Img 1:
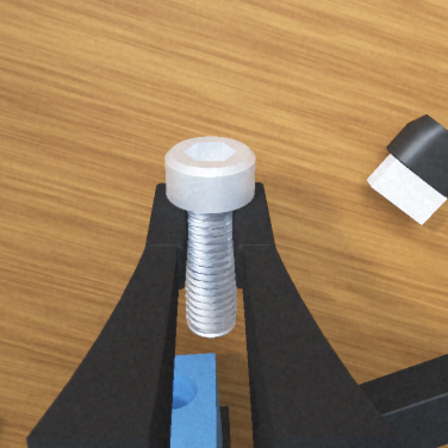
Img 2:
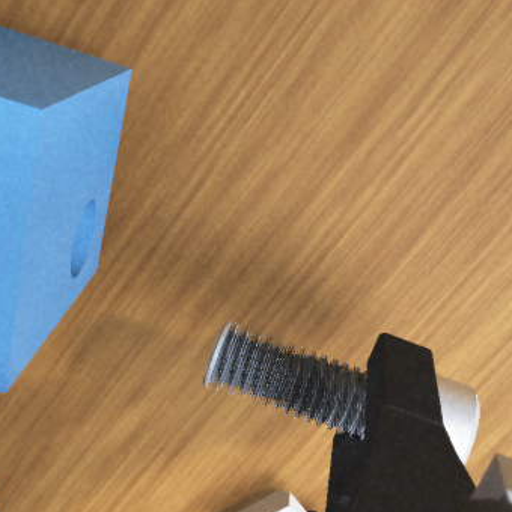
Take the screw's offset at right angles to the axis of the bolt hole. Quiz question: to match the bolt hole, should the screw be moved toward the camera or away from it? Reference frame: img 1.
Away from it
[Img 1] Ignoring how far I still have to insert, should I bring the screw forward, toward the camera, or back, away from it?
I should bring it back.
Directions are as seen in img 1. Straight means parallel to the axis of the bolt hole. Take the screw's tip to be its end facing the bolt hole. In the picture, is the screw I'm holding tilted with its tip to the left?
Yes
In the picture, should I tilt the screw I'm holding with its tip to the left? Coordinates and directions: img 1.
No
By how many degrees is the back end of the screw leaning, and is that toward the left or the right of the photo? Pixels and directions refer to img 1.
3°, toward the right.
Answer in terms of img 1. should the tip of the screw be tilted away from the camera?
no
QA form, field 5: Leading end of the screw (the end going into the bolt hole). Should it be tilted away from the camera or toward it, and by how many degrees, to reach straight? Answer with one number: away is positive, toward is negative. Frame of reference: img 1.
-6°
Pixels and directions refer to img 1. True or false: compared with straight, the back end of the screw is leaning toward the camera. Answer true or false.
true
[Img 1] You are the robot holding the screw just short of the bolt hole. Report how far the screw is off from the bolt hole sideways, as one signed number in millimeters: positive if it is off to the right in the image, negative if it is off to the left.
+15 mm
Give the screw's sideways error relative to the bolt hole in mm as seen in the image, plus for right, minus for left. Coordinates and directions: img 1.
+15 mm
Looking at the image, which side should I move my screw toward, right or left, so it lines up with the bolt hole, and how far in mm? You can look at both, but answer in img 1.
Left, 15 mm
